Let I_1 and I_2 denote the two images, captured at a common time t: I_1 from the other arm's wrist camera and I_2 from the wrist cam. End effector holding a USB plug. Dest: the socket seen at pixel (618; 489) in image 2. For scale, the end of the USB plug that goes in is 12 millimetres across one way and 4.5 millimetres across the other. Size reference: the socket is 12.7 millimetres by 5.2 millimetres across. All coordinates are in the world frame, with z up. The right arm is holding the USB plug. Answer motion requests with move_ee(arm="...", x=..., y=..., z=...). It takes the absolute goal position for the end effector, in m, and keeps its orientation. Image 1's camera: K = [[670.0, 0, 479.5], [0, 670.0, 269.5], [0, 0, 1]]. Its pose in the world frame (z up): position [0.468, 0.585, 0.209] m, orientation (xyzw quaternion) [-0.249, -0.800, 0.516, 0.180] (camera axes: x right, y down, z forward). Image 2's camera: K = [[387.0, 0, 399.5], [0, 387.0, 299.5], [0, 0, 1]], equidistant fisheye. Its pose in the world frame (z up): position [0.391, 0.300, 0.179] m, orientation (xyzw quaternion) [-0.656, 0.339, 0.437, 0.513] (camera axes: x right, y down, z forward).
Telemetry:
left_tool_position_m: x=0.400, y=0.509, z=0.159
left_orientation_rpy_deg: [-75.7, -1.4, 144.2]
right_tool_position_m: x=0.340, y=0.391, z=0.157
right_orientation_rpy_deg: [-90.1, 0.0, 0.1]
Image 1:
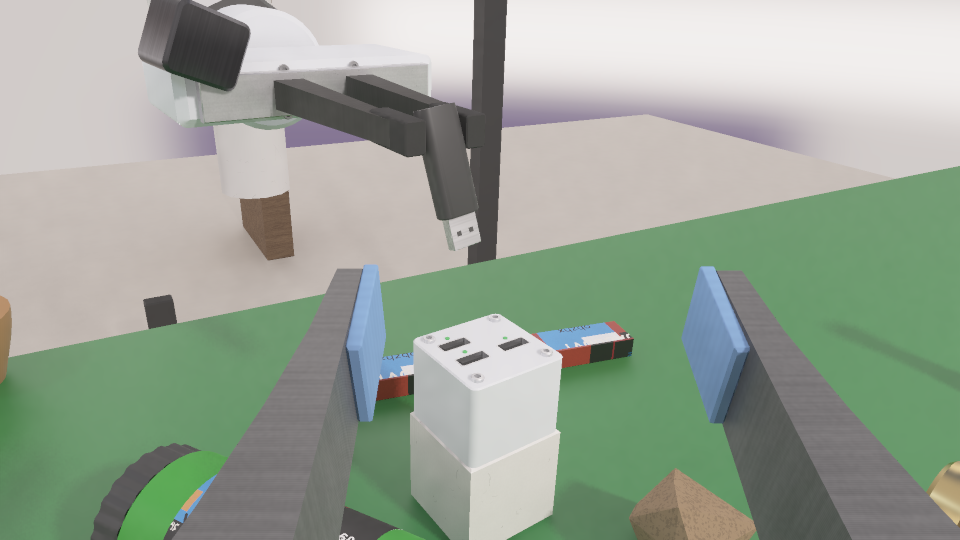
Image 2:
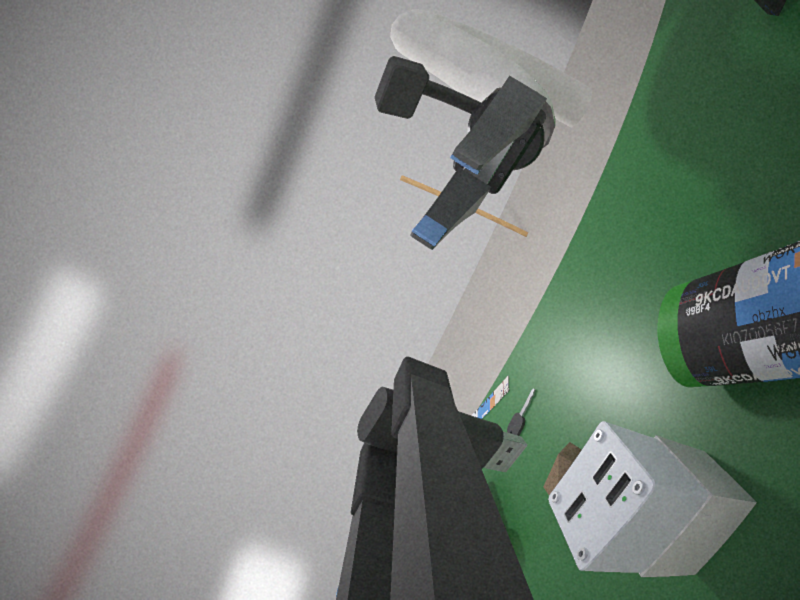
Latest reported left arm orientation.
[-75.7, -1.4, 144.2]
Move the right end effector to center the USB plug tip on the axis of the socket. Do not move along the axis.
move_ee(arm="right", x=0.340, y=0.385, z=0.157)
